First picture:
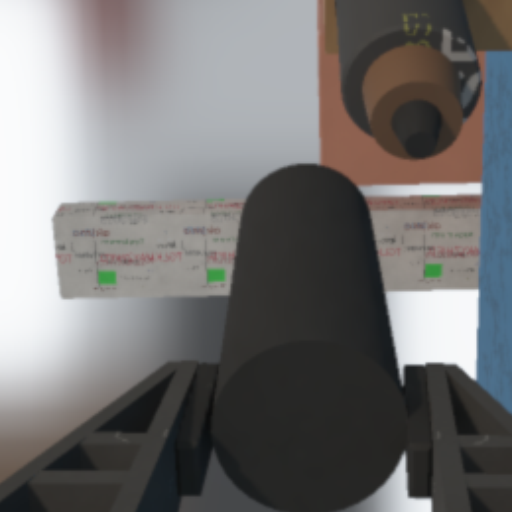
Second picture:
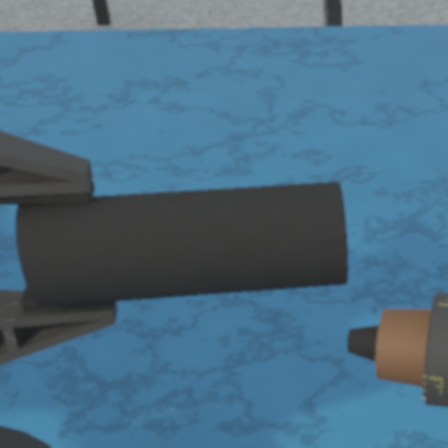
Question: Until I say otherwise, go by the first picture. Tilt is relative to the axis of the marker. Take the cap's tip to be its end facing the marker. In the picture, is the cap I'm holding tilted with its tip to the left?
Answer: Yes
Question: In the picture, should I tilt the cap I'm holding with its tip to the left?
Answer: No
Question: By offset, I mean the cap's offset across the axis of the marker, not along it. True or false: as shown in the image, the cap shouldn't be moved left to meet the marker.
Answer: True
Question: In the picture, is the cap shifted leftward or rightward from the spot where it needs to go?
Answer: It's shifted leftward.
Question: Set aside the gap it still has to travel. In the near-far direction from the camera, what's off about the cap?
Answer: It's too far from the camera.
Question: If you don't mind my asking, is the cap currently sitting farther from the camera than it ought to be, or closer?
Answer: farther
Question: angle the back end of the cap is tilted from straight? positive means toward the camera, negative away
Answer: +17°
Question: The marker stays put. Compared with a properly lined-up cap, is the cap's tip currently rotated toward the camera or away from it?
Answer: The tip is rotated 17° away from the camera.
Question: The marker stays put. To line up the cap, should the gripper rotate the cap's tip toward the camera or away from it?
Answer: Rotate the tip 17° toward the camera.
